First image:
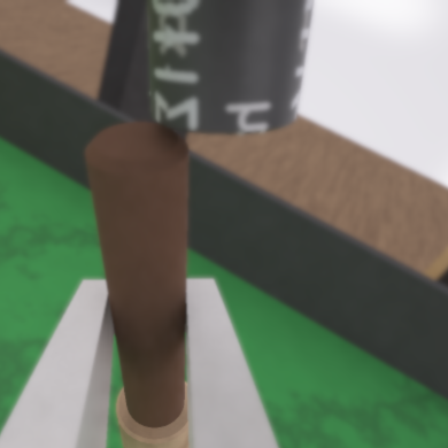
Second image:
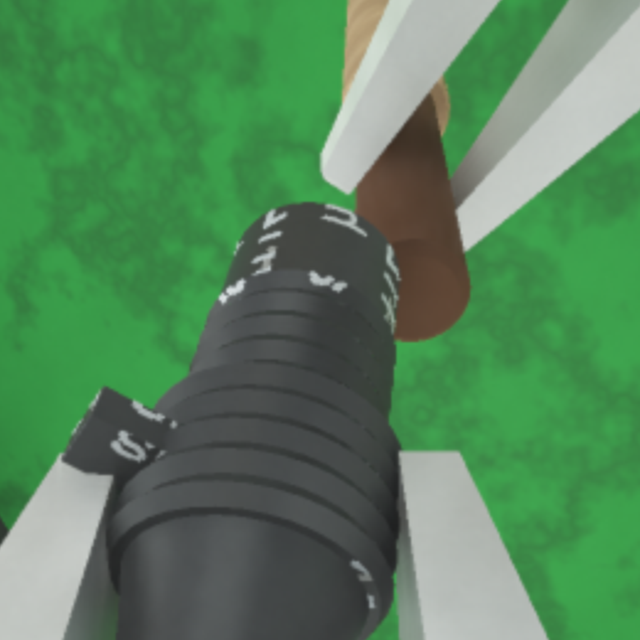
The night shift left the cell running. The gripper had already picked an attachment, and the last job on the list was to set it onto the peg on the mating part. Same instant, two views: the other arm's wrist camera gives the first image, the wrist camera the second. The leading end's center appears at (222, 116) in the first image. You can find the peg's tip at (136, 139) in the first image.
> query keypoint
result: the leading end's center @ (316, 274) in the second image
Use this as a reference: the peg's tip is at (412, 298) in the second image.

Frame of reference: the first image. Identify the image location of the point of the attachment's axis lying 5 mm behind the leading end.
(225, 66)

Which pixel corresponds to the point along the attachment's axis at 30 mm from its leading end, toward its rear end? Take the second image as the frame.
(261, 517)

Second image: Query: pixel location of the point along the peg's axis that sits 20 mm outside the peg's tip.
(423, 420)

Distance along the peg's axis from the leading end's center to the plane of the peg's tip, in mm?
1.4 mm

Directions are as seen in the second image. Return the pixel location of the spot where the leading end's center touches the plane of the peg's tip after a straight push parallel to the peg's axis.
(317, 267)

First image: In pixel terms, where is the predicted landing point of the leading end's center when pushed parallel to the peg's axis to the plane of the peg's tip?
(221, 128)

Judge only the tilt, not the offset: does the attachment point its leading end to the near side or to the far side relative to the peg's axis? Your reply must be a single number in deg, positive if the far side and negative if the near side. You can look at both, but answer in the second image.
-8

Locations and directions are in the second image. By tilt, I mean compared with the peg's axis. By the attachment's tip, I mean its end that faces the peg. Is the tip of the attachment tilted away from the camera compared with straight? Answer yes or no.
no

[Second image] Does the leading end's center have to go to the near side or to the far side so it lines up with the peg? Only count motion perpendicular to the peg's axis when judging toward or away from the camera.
Far side

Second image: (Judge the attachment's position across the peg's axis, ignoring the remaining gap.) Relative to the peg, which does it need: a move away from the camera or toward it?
away

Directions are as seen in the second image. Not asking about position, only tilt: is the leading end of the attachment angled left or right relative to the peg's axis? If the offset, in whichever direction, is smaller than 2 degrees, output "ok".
Right
